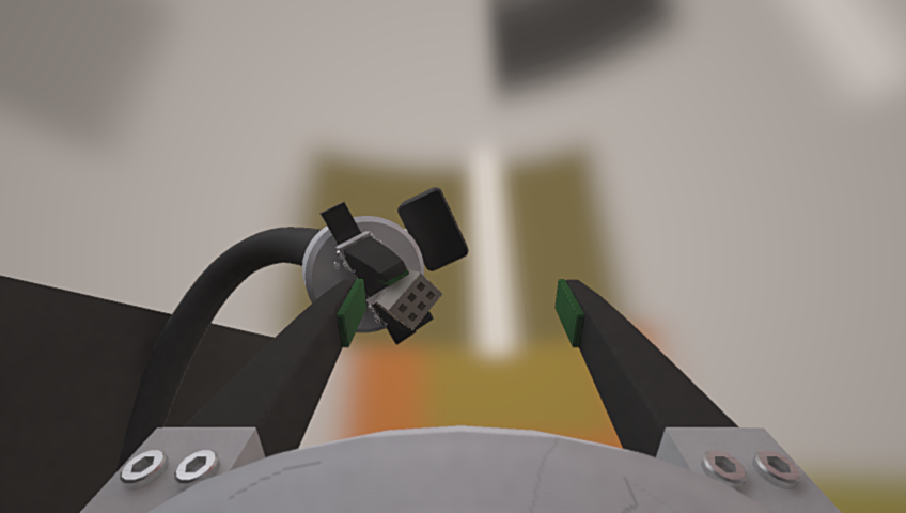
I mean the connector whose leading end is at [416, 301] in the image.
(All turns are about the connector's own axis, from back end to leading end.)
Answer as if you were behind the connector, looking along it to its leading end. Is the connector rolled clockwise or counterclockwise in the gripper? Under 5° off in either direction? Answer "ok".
Clockwise

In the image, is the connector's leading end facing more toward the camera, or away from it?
Toward

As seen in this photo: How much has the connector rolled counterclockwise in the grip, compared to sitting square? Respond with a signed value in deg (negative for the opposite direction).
18.5

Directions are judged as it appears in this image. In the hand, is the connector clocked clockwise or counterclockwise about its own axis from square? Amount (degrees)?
18.5° counterclockwise
